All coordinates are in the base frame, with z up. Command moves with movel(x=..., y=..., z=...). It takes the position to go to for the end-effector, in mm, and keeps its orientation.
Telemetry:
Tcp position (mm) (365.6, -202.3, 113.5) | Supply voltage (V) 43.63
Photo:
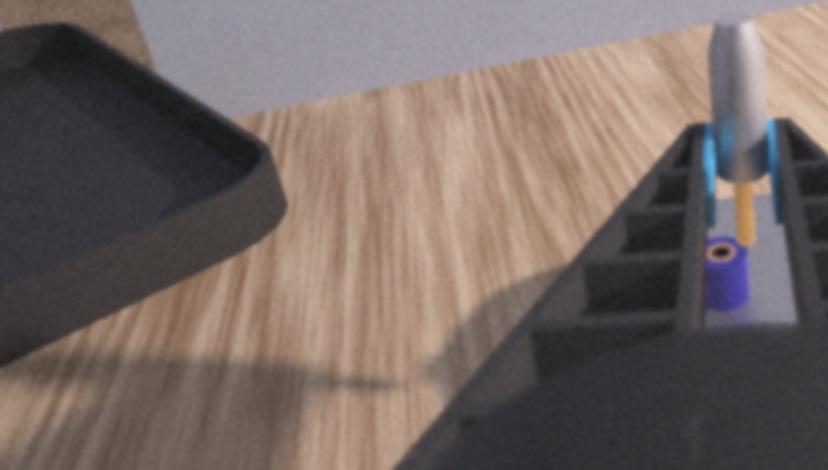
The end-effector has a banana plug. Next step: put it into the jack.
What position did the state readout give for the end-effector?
(365.6, -202.3, 113.5)

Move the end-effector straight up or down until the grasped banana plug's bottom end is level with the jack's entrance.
movel(x=365.6, y=-202.3, z=105.3)
